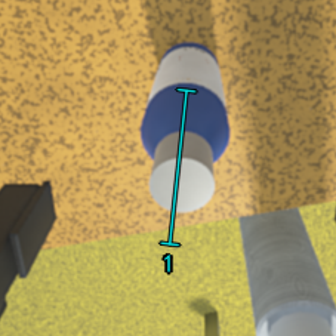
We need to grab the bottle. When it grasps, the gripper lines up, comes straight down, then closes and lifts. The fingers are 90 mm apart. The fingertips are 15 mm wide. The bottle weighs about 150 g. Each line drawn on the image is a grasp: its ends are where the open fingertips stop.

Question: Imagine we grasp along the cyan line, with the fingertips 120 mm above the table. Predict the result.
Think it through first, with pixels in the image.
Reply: Open fingertips: (169, 244) and (186, 90)
Way in: clear.
The fingers overlap it by 20 mm from their tips.
Width at the pads: 28 mm
Once gripped, the pads press on it head-on.
Weight: about 150 g
Center of mass: (187, 103), 2 mm horizontally from the middle of where it's gripped
The pads can hold that.
Answer: It's held firmly, and lifts cleanly.
